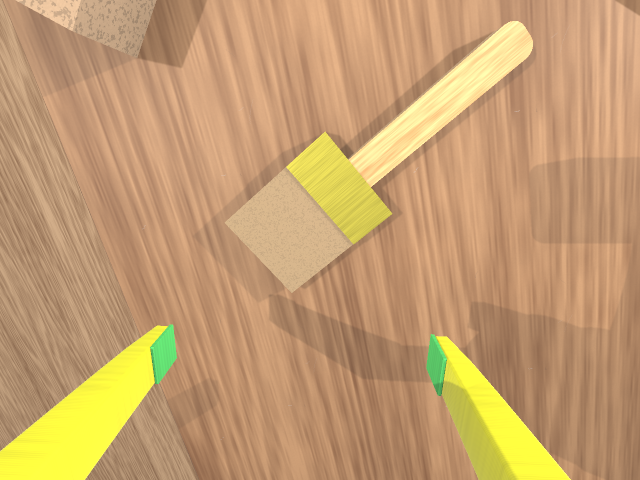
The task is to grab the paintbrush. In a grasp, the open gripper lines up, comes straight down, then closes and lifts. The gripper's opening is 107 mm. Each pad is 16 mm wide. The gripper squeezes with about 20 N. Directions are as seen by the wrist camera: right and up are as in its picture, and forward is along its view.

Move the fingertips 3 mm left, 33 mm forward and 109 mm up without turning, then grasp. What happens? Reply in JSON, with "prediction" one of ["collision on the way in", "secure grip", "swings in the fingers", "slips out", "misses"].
{"prediction": "collision on the way in"}
